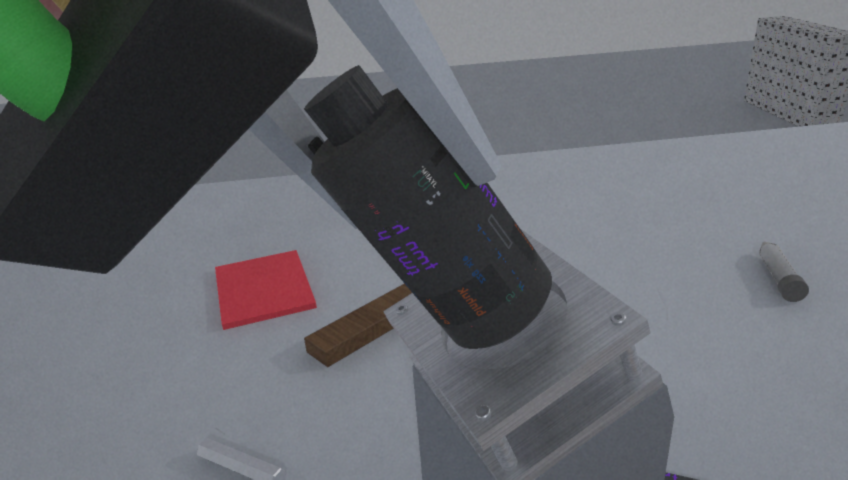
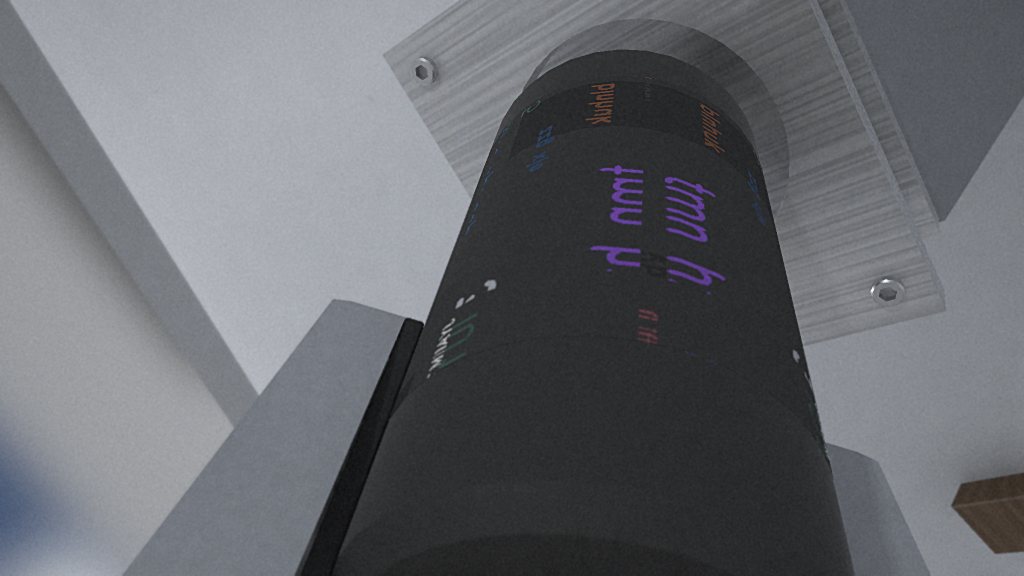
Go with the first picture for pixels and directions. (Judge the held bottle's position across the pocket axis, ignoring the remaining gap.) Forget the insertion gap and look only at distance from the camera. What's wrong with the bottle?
Too close to the camera.
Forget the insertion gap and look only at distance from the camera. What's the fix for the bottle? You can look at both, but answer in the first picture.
Move it away from the camera.
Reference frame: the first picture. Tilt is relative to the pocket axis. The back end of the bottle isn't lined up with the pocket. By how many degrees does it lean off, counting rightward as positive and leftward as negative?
-13°
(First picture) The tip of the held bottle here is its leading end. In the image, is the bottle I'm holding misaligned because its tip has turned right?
Yes
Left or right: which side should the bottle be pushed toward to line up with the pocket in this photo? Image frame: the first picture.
left
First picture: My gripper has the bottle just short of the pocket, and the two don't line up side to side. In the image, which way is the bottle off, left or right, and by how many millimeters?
Right, 1 mm
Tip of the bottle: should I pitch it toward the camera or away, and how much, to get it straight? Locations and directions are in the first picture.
Away, 9°
